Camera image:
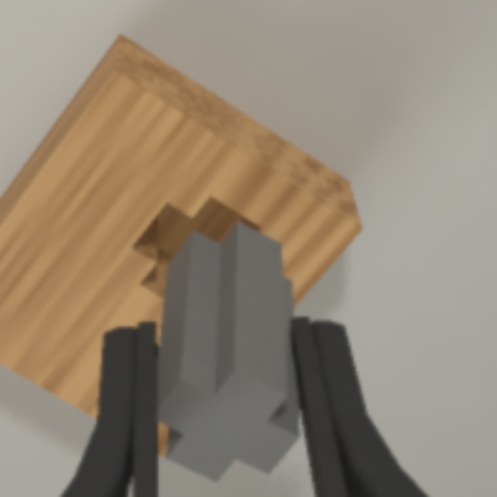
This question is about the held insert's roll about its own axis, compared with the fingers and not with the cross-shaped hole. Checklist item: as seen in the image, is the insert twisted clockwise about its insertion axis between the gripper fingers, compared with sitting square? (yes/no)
Yes
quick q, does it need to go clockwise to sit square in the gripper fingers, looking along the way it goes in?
no
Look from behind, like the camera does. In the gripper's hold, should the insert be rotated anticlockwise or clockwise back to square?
It should be rotated anticlockwise by 31 degrees.
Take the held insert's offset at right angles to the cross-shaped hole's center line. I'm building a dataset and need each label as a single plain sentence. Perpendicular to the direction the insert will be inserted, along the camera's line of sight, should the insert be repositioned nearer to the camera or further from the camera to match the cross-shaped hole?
It should be repositioned further from the camera.
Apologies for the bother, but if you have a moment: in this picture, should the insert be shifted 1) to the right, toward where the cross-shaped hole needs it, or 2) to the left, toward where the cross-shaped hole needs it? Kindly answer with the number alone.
2
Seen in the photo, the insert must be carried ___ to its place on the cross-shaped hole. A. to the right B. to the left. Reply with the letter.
B
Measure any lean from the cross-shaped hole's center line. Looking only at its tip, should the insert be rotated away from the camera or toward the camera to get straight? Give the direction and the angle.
Away from the camera, 4°
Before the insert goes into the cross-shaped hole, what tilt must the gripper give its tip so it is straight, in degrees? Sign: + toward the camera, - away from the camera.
-4°
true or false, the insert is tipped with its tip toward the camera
true
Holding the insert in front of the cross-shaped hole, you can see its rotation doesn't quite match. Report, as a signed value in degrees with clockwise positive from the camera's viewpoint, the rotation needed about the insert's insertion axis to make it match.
+5 degrees
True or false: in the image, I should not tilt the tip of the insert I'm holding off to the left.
False
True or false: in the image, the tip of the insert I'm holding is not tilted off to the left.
True
